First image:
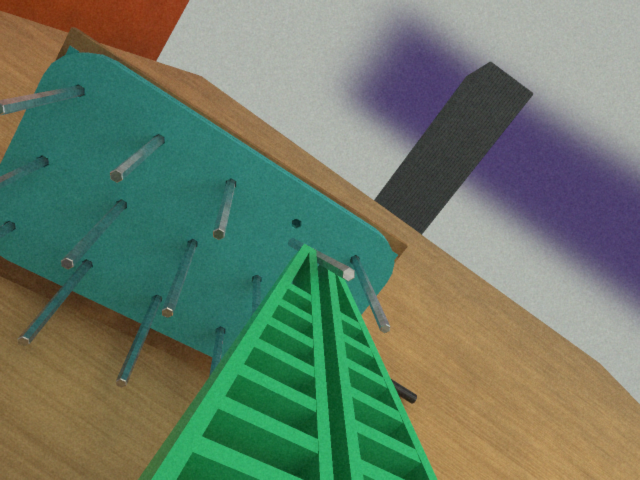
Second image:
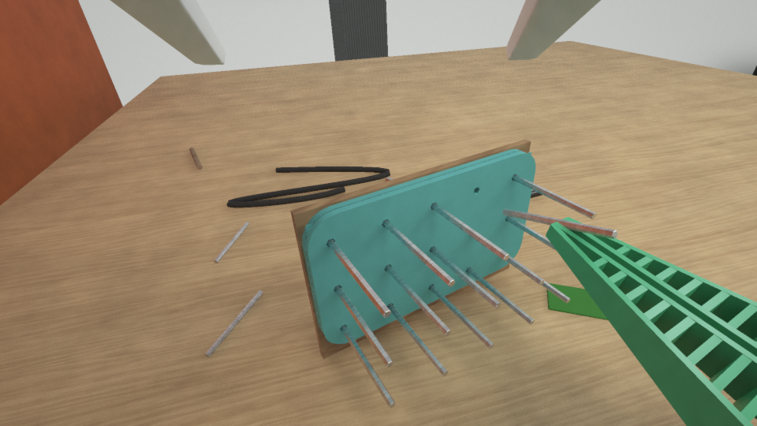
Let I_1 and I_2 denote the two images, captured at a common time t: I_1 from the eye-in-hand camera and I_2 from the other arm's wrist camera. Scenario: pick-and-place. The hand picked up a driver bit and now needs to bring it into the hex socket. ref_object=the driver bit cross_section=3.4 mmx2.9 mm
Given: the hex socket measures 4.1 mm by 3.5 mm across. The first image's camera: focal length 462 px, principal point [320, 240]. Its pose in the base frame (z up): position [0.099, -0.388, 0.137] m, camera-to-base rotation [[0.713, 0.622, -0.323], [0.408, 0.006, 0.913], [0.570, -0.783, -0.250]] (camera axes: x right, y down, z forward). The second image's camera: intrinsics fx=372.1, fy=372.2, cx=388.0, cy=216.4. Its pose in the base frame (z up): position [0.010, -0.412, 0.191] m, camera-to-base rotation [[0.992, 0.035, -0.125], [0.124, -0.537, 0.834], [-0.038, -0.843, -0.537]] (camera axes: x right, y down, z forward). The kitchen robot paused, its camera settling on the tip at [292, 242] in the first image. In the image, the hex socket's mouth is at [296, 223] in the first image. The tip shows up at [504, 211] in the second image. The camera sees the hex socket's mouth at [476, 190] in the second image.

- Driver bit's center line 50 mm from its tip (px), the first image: [342, 270]
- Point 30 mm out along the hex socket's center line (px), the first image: [302, 255]
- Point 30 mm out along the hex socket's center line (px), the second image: [518, 215]
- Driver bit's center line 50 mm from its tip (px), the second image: [604, 232]
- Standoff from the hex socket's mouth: 24.1 mm
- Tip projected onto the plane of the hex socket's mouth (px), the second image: [471, 192]
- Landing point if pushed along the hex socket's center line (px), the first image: [288, 218]
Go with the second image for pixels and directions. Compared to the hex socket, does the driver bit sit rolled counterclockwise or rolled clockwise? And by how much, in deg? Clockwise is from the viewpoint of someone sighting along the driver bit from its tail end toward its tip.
Unclear from this view: probably between 22° clockwise and 7° counterclockwise. I'd look again from closer, or from another side.
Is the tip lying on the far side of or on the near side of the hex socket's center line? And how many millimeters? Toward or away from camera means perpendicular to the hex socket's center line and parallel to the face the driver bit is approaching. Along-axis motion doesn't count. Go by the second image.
Near side, 3.0 mm
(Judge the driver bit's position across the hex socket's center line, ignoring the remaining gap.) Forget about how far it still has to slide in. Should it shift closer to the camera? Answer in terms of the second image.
No
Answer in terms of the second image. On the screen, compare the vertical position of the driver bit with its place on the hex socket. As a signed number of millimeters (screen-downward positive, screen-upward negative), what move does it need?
-1.9 mm
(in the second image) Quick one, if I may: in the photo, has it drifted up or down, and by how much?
Down, 1.9 mm
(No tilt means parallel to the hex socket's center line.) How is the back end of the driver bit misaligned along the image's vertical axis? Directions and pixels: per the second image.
Tilted up
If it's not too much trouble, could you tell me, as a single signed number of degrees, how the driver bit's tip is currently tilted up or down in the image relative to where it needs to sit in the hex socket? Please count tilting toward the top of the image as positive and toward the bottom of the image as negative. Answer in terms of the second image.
-14°
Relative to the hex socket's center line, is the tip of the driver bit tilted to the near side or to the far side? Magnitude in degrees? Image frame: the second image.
Far side, 11°
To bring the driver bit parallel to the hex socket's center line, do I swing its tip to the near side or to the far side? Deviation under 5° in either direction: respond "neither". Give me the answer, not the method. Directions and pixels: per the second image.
Near side
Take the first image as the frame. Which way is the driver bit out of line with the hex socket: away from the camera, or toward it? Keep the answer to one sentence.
It is out of line toward the camera.
